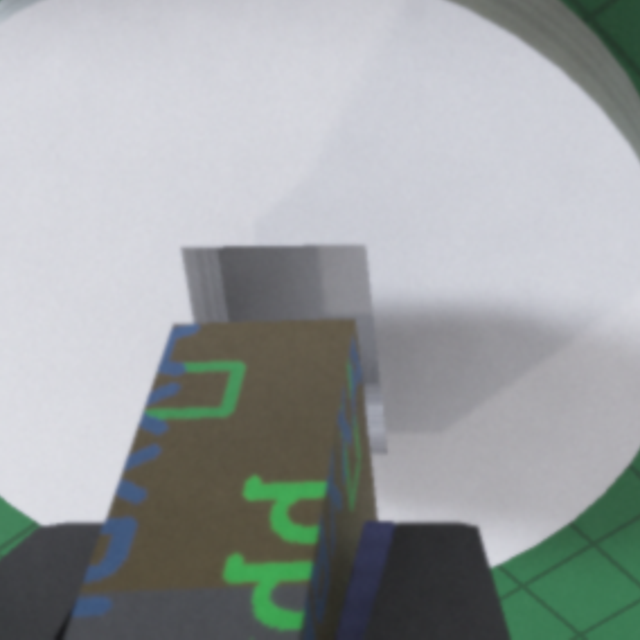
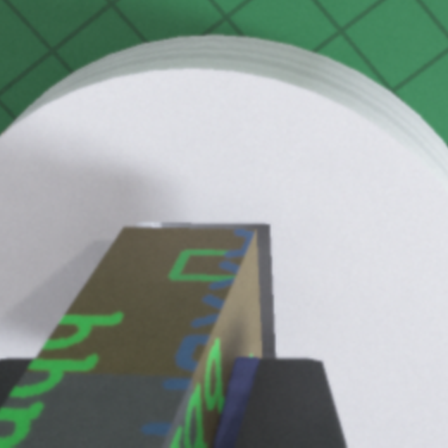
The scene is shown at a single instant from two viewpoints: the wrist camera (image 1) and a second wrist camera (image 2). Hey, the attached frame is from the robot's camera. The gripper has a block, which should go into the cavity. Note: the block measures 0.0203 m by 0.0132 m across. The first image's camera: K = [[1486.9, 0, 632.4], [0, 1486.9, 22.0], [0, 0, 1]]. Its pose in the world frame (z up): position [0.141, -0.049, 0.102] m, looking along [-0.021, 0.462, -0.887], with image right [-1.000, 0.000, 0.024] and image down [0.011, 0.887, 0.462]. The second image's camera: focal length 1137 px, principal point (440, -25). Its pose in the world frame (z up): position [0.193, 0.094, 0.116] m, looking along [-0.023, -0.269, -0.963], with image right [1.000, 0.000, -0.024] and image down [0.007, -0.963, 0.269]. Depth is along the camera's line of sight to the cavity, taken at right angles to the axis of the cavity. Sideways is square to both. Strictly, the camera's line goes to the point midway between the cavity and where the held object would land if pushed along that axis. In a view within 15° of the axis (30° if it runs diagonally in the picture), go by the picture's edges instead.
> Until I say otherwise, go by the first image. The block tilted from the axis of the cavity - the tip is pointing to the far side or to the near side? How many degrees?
0 degrees
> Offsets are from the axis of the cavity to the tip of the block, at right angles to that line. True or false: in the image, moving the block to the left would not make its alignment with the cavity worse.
True
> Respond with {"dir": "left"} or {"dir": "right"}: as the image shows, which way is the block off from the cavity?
{"dir": "right"}
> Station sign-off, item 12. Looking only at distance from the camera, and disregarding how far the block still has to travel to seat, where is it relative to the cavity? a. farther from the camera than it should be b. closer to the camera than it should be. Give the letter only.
a
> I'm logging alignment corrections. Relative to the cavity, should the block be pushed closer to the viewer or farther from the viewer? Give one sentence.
It should be pushed closer to the viewer.
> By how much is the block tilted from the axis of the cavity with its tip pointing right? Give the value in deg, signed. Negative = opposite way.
-2
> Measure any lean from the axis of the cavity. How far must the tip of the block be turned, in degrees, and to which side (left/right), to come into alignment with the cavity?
2 degrees, right
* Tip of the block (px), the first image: (280, 424)
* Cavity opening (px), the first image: (288, 354)
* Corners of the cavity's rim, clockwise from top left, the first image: (180, 246), (366, 244), (387, 453), (216, 456)
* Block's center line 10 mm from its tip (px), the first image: (257, 525)
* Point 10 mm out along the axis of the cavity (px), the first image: (263, 445)
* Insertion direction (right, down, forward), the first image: [-0.02, -0.46, 0.89]
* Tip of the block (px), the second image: (195, 318)
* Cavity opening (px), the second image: (208, 312)
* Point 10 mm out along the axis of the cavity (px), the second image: (186, 369)
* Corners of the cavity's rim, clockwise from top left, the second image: (136, 222), (270, 223), (278, 398), (150, 396)
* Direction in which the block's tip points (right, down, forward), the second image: [0.05, -0.26, 0.96]
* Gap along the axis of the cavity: 5.1 mm
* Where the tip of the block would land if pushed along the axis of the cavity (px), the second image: (207, 291)
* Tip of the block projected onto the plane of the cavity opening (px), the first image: (292, 379)
